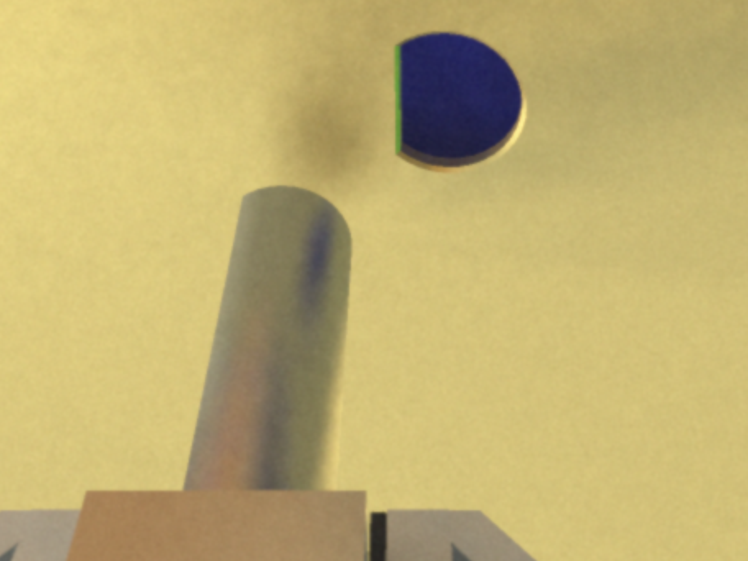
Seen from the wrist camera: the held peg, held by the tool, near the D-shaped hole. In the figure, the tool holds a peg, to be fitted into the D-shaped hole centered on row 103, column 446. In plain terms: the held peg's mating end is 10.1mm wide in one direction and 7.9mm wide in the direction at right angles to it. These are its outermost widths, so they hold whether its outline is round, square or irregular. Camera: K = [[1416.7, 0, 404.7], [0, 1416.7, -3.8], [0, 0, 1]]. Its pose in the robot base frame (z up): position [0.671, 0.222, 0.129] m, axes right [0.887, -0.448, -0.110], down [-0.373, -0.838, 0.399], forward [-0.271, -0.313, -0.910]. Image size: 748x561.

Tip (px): x=284, y=244
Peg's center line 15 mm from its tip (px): x=265, y=373
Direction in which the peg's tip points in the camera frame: [0.00, -0.39, 0.92]
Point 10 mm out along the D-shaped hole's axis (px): x=434, y=170
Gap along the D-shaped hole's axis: 7.8 mm
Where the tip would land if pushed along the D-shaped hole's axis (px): x=302, y=189
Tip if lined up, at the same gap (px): x=437, y=154

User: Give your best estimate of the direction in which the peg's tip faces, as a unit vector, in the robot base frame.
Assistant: [-0.10, 0.04, -0.99]

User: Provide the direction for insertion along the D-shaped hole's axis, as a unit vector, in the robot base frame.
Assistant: [0.00, 0.00, -1.00]

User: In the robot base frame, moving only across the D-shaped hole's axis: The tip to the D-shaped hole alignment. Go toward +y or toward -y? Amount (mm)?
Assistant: +y, 2.4 mm

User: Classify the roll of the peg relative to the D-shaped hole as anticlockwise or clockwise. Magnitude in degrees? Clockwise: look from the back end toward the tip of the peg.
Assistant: 0 degrees

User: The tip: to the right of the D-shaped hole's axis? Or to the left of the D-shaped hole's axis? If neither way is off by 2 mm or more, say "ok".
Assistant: Left

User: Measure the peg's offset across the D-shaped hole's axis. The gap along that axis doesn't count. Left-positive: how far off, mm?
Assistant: 9.1 mm

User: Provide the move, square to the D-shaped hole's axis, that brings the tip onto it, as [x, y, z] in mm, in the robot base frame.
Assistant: [13.9, 2.4, 0.0]

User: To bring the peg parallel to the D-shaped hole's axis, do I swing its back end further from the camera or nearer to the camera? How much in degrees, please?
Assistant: Further, 2 degrees

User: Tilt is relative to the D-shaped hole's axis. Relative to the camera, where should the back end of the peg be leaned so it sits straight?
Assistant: Away from the camera

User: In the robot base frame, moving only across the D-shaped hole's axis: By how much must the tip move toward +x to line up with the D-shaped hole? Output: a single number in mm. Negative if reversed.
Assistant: 13.9

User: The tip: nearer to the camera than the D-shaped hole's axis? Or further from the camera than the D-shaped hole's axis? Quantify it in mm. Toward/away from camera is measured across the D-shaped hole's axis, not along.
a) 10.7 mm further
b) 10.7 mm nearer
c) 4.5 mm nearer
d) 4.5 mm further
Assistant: a

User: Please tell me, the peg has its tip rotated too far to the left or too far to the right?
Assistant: Too far to the left.
